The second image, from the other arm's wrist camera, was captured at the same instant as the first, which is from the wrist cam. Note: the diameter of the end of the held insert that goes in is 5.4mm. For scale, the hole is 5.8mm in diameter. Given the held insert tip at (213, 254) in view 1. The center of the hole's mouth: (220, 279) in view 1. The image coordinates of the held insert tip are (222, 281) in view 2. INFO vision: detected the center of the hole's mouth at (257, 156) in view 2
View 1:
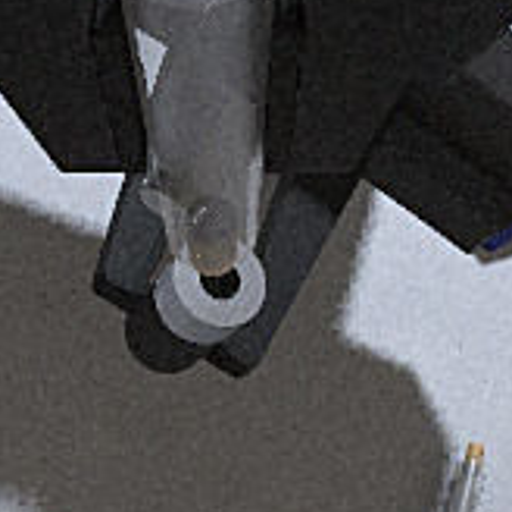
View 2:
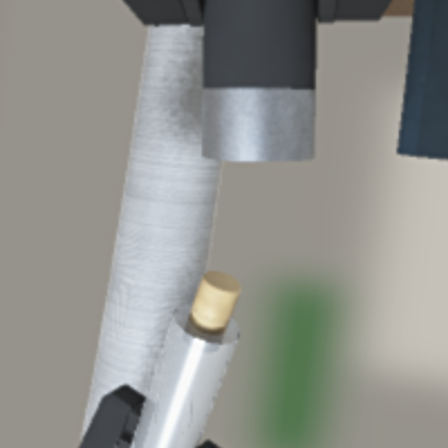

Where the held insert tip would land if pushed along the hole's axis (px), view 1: (166, 303)
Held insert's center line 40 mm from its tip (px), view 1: (201, 54)
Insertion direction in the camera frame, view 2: [0.02, -0.98, -0.17]
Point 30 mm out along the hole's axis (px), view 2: (255, 395)
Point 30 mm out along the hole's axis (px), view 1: (323, 181)
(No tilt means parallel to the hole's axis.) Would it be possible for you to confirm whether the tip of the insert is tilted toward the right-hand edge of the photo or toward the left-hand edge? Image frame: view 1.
It is tilted toward the right-hand edge.
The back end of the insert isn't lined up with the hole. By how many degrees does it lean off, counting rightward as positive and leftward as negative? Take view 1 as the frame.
-21.7°
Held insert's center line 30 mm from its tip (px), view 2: (164, 444)
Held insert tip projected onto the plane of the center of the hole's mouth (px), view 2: (223, 151)
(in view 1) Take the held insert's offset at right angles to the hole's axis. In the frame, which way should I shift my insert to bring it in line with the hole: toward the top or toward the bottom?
top
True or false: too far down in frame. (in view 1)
True
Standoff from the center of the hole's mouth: 17 mm
